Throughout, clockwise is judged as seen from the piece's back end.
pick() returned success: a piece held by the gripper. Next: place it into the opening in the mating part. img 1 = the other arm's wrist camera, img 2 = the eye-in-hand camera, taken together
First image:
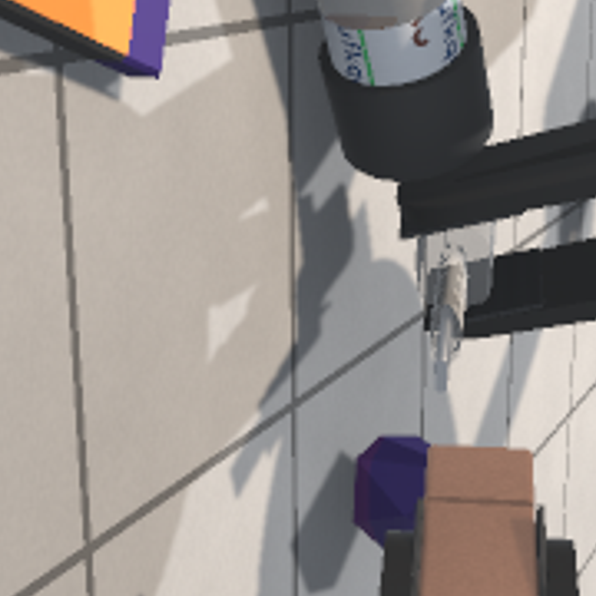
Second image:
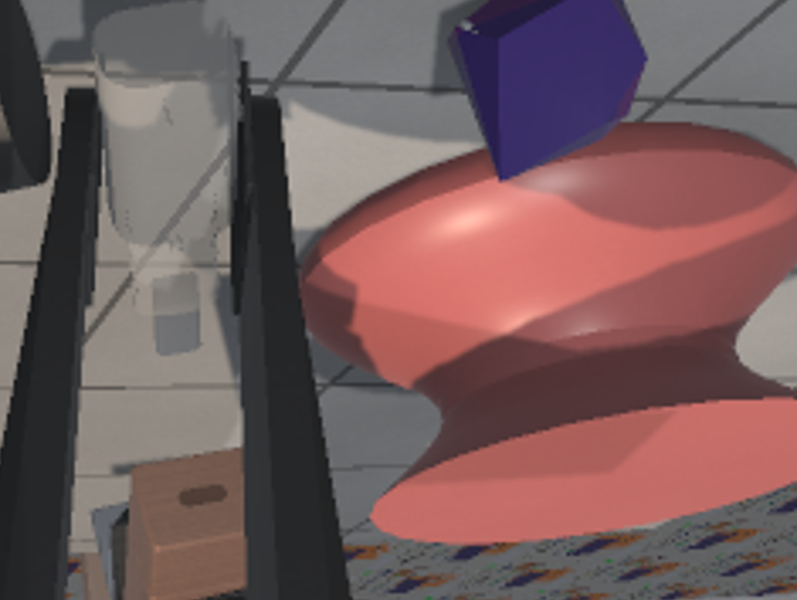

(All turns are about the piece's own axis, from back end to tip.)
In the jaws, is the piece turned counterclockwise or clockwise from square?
counterclockwise
